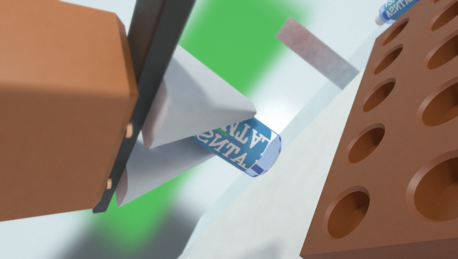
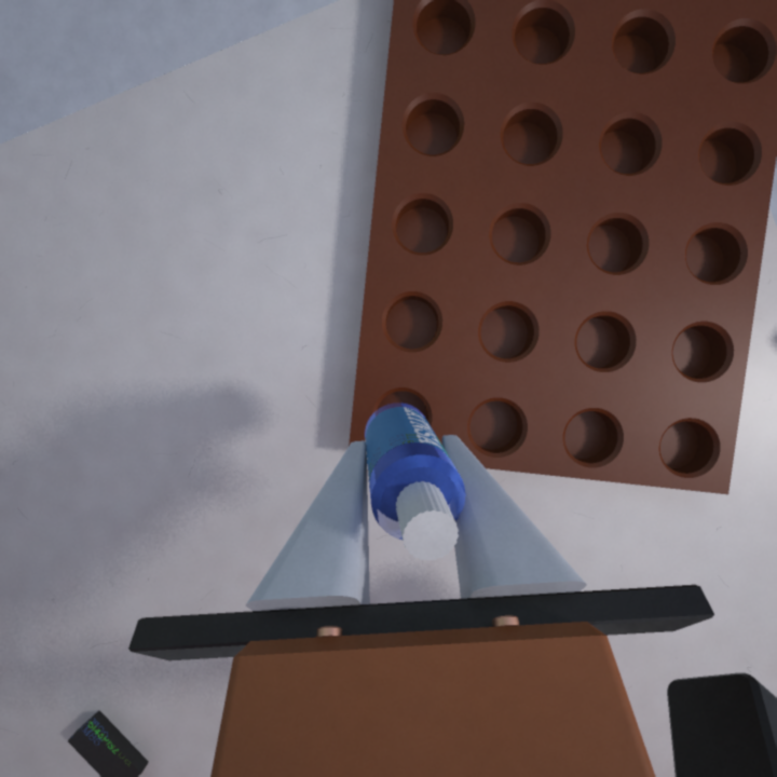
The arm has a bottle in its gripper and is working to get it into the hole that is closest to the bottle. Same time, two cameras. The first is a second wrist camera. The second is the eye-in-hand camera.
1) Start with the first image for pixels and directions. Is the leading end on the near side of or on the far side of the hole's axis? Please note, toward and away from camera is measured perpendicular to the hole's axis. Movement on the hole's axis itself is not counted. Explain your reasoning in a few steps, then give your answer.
Leading end at (267, 157), hole at (344, 211)
Gap along the axis ≈ 41.0 mm
Pushed straight in, it lands at (340, 213)
Its miss has a component of 1.9 px to the far side
Scale that way ≈ 1.26 px/mm
Offset = 1.9 / 1.26 = 1.5 mm
So: far side

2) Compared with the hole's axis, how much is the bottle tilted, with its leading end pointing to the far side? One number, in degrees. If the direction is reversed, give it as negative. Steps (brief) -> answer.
If it were straight, the bottle would be seen about 78° from end-on
It's seen about 66° from end-on
Its rear end leans 78 - 66 = 12° to the near side, so its leading end points to the far side
So: +12

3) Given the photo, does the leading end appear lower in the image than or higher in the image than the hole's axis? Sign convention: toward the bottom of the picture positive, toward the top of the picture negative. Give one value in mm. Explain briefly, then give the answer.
Leading end at (267, 157), hole at (344, 211)
Gap along the axis ≈ 41.0 mm
Pushed straight in, it lands at (340, 213)
Its miss has a component of 3.9 px toward the bottom of the picture
Scale that way ≈ 2.28 px/mm
Offset = 3.9 / 2.28 = 1.7 mm
So: +1.7

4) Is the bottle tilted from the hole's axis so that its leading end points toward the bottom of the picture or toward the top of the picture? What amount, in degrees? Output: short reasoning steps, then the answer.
Leading end at (267, 157)
20 mm back along its center line: (230, 132)
If it were straight, that would be at (231, 129)
The difference has a component of 2.8 px toward the bottom of the picture
At about 2.35 px/mm, that's 2.8 / 2.35 = 1.2 mm
Its rear end leans asin(1.2 / 20) = 3° that way, so its leading end points toward the top of the picture
So: up, 3 degrees

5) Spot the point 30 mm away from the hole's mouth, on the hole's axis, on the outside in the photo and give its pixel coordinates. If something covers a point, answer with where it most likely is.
(290, 170)

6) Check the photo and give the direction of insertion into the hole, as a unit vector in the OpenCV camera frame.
[0.79, 0.61, 0.04]

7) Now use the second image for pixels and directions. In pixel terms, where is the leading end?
(396, 431)

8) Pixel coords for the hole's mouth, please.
(402, 417)

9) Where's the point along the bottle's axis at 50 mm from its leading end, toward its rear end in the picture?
(421, 508)

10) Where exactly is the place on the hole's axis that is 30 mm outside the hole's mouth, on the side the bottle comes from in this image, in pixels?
(402, 426)

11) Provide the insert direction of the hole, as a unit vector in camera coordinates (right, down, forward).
[0.02, -0.04, 1.00]

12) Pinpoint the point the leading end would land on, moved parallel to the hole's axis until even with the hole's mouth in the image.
(397, 418)

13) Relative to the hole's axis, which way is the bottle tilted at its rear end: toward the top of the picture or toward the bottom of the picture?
down

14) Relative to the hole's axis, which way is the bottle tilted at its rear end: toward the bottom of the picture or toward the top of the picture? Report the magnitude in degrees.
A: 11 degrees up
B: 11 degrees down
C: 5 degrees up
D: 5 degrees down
B

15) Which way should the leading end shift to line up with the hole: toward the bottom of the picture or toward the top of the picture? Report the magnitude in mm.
up, 0.3 mm
